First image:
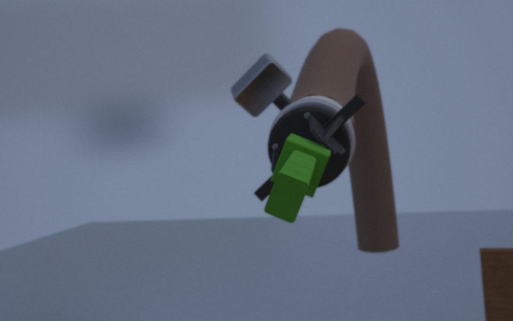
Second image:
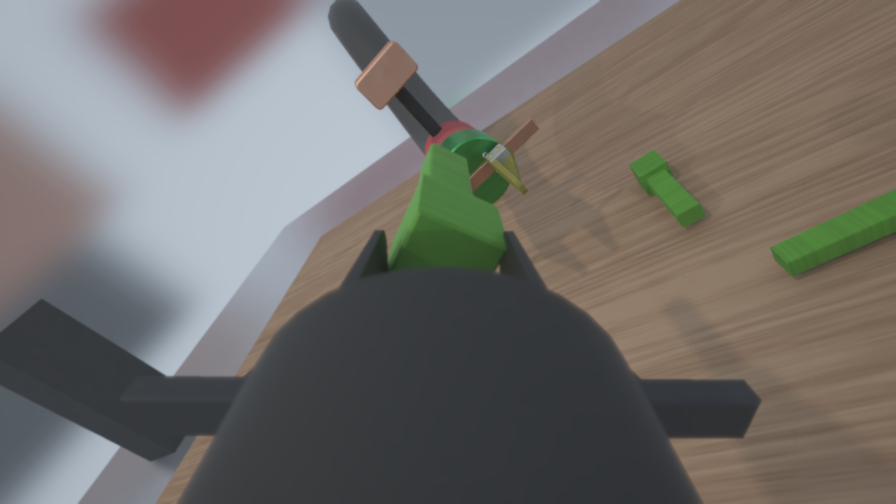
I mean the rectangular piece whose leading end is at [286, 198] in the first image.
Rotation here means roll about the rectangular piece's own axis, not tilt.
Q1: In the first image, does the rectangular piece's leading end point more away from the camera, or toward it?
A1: Toward
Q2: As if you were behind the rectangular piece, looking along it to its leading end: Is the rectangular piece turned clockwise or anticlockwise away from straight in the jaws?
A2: Clockwise
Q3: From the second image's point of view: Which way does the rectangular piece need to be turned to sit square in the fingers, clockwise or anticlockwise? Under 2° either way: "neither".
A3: Anticlockwise
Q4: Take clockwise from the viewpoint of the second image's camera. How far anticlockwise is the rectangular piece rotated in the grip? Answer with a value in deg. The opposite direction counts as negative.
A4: -24
